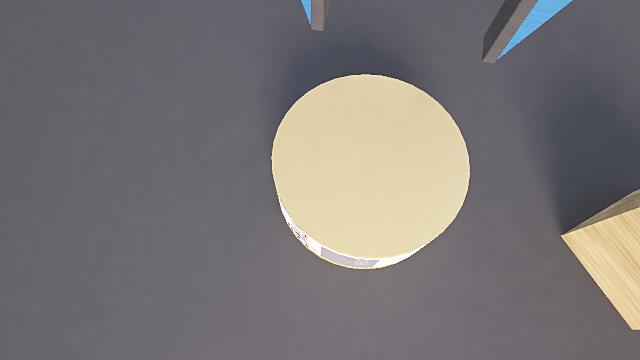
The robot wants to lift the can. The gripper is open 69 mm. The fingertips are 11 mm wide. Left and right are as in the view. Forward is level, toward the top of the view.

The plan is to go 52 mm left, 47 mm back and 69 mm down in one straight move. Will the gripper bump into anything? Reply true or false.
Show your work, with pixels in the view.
Path of the gripper's tip: (403, 33) to (289, 187)
Height above the table: 52 mm to -17 mm
After 25 mm, a finger hits the can at (442, 107).
Answer: true
